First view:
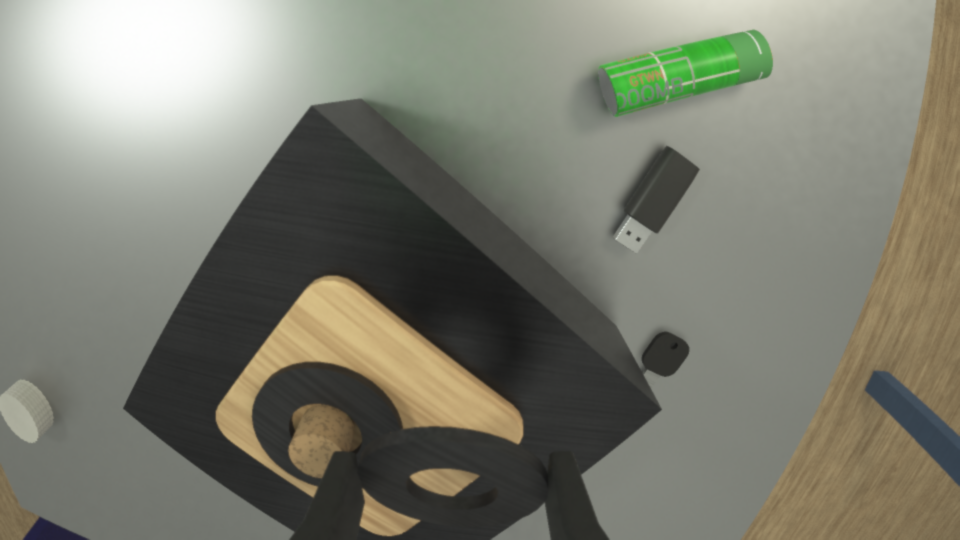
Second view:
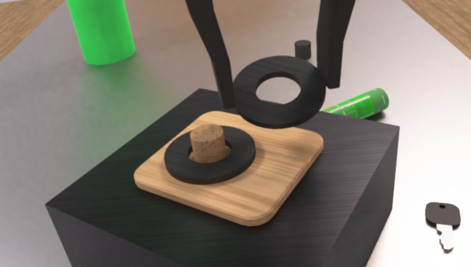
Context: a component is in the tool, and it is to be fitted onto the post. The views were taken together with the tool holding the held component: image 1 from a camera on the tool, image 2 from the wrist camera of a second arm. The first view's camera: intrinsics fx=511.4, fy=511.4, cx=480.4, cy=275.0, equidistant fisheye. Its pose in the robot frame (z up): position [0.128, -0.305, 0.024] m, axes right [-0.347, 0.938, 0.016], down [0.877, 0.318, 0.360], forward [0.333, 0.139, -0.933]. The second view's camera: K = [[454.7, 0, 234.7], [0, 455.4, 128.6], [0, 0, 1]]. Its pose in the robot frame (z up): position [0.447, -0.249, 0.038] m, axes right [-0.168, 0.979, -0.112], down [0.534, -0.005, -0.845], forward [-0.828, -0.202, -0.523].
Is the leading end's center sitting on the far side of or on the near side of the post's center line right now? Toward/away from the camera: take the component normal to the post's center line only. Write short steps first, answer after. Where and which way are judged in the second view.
The second view: leading end at (278, 93), post at (206, 132)
The first view: leading end at (453, 476), post at (316, 457)
Let g be the gap along the axis, d the offset away from the second view's camera, and s the offset to the right in the second view
s ≈ 42.0 mm
In the second view it looks 14.9 mm out along the axis: 0.85 g + 0.52 d - 0.05 s = 14.9
In the first view it looks -7.7 mm out along the axis: 0.7 g - 0.68 d - 0.21 s = -7.7
Solving: g = 12.9 mm, d = 11.6 mm
So: Far side
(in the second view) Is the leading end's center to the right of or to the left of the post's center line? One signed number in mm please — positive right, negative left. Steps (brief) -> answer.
Leading end at (278, 93), post at (206, 132)
Gap along the axis ≈ 12.8 mm
Pushed straight on, it lands at (279, 113)
Its miss has a component of 75.0 px right
Scale that way ≈ 1.79 px/mm
Offset = 75.0 / 1.79 = 41.9 mm
So: 41.9
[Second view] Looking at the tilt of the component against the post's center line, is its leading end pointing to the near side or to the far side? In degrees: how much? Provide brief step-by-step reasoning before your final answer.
Leading end at (278, 93)
10 mm back along its center line: (277, 80)
If it were straight, that would be at (277, 76)
The difference has a component of 2.7 px to the near side
At about 0.82 px/mm, that's 2.7 / 0.82 = 3.3 mm
Its tail end leans asin(3.3 / 10) = 19° that way, so its leading end points to the far side
So: Far side, 19°
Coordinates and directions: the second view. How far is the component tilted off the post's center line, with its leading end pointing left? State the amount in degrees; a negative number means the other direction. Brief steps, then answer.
Leading end at (278, 93)
10 mm back along its center line: (277, 80)
If it were straight, that would be at (277, 76)
The difference has a component of 0.7 px left
At about 1.85 px/mm, that's 0.7 / 1.85 = 0.4 mm
Its tail end leans asin(0.4 / 10) = 2° that way, so its leading end points right
So: -2
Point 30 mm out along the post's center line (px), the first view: (291, 527)
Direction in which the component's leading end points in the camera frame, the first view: [0.07, -0.63, 0.77]
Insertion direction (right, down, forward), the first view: [-0.02, -0.36, 0.93]
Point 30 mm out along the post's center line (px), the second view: (198, 83)
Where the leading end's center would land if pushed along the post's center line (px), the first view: (454, 447)
